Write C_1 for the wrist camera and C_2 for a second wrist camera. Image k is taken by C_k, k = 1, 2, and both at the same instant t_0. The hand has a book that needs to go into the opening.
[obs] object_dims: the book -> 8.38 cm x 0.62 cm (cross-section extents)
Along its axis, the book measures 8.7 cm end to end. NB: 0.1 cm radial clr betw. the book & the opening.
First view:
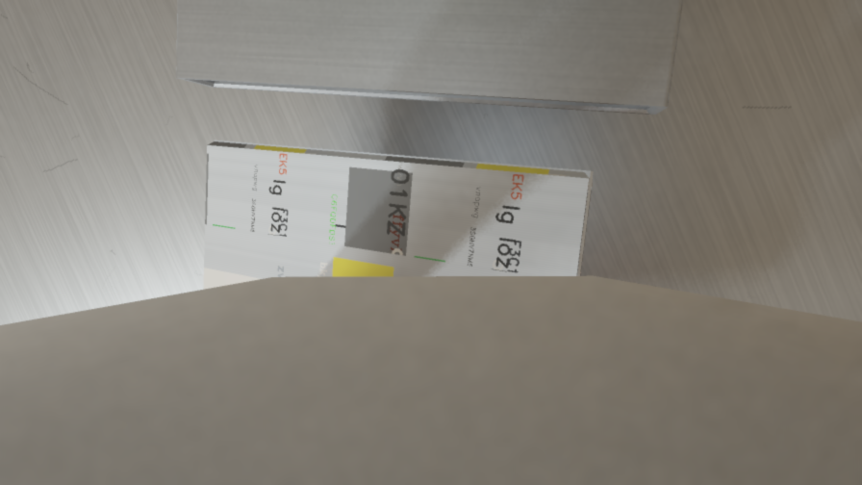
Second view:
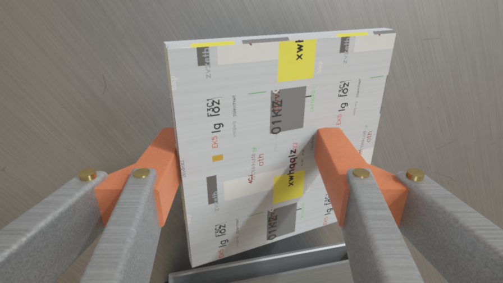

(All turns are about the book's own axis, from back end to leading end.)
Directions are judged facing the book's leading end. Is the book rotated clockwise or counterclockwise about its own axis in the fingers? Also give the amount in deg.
23° clockwise
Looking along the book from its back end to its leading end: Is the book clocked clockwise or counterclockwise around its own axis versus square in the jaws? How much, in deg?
23° counterclockwise
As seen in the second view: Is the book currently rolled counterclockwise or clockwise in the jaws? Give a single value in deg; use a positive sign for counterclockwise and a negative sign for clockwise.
+23
